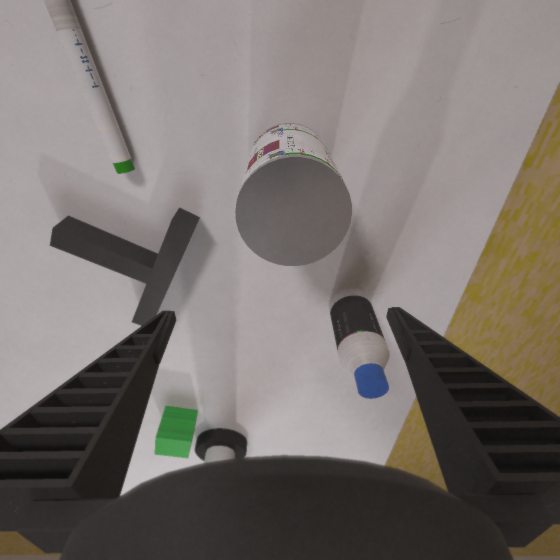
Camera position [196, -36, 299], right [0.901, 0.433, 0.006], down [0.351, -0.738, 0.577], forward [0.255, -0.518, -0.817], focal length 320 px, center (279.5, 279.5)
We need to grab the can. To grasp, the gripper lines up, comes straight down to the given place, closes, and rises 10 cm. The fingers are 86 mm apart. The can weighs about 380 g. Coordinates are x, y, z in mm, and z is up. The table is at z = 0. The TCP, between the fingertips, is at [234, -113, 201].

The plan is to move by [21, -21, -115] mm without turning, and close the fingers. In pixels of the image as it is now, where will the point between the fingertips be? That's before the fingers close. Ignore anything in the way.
[292, 239]

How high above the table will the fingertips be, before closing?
85 mm

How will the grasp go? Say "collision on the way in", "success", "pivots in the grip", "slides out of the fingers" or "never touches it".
slides out of the fingers

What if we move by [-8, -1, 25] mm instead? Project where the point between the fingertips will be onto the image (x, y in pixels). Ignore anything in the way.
[260, 356]

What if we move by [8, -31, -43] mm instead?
[269, 305]

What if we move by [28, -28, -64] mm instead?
[300, 291]

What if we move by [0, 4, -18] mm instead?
[285, 280]

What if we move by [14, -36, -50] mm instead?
[275, 306]

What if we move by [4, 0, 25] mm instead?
[291, 364]

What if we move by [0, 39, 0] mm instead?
[329, 237]

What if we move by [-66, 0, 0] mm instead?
[114, 253]
